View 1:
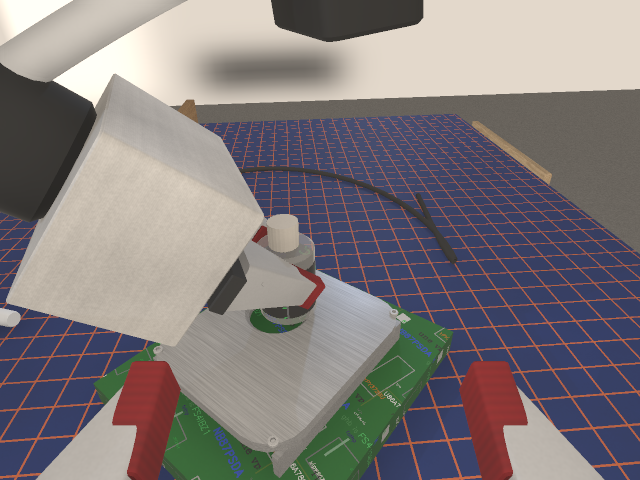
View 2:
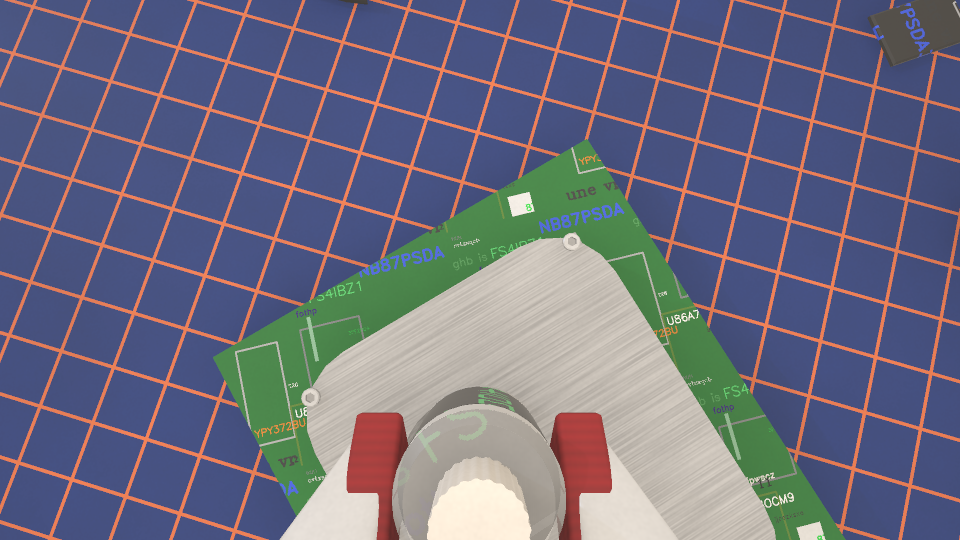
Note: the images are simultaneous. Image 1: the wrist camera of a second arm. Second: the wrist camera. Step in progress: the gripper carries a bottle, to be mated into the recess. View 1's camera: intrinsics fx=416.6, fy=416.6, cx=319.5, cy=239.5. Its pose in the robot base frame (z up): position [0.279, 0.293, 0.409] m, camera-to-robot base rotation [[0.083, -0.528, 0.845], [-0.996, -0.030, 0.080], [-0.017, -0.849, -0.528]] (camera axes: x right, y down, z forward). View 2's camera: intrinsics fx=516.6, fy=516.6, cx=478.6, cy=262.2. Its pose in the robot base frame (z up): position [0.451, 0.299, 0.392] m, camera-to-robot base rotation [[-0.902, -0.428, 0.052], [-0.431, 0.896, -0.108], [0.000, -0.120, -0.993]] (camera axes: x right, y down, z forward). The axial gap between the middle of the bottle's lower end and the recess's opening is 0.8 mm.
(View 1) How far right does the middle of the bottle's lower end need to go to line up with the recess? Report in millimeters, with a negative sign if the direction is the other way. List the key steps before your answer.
Leading end at [288, 308], recess at [277, 310]
Gap along the axis ≈ 0.8 mm
Pushed straight in, it lands at [288, 309]
Its miss has a component of 11.0 px right
Scale that way ≈ 1.96 px/mm
Offset = 11.0 / 1.96 = 5.6 mm
=> -5.6
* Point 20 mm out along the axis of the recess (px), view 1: [274, 278]
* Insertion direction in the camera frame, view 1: [0.02, 0.85, 0.53]
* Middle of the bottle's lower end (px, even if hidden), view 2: [479, 445]
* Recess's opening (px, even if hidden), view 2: [472, 469]
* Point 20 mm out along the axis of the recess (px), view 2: [470, 497]
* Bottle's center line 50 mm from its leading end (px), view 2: [479, 530]
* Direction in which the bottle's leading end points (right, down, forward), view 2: [0.00, 0.12, 0.99]
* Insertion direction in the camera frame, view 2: [0.00, 0.12, 0.99]
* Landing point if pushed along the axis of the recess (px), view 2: [479, 445]
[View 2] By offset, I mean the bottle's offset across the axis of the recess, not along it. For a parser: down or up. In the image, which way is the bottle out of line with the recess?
up
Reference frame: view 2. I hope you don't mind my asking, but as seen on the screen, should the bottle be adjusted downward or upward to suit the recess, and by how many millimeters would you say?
Downward, 5.4 mm
